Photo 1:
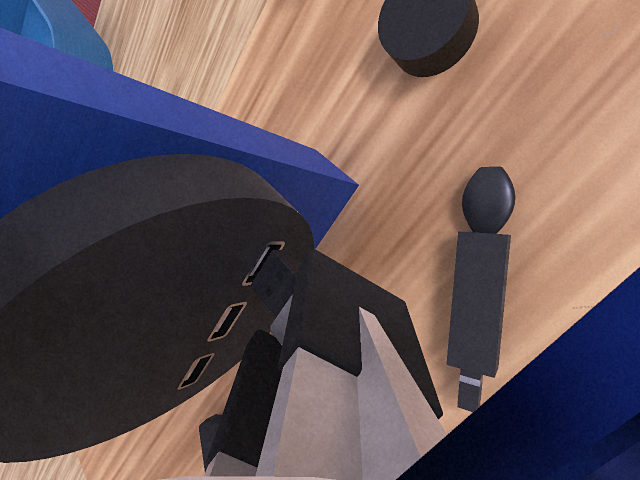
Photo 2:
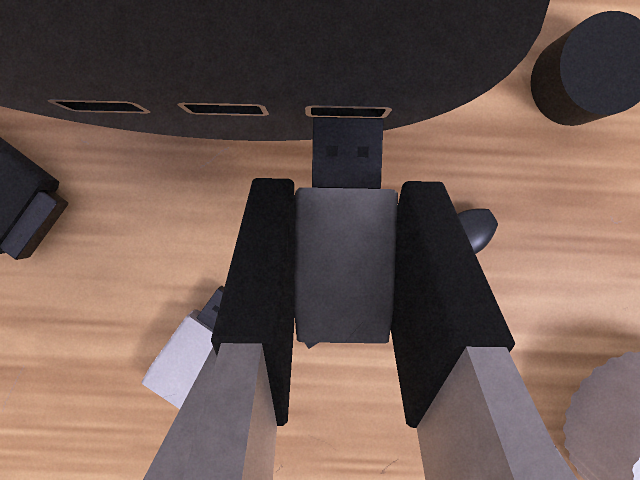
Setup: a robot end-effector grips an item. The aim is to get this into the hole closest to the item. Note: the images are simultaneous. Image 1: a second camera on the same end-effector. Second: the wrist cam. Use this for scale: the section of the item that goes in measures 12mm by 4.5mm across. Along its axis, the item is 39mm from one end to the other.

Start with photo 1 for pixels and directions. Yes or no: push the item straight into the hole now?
Yes. It's lined up and straight, so slide it straight in.
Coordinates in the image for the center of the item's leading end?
[266, 267]
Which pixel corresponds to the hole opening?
[263, 263]
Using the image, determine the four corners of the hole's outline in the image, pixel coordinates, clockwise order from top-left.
[268, 244], [282, 244], [259, 281], [244, 283]
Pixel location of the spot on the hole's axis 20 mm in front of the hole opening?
[313, 321]
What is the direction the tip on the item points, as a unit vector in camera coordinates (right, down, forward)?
[-0.64, -0.63, 0.43]
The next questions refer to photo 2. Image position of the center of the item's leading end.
[347, 120]
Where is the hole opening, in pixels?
[347, 112]
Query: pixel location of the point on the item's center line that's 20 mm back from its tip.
[344, 234]
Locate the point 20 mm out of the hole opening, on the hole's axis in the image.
[344, 226]
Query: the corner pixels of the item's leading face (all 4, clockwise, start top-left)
[312, 116], [383, 117], [379, 124], [313, 122]
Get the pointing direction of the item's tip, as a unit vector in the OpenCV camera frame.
[0.02, -1.00, -0.09]
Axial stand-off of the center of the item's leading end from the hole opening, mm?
1.4 mm
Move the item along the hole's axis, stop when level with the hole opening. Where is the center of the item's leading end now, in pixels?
[347, 112]
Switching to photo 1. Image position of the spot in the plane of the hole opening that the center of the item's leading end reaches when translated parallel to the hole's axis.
[263, 263]
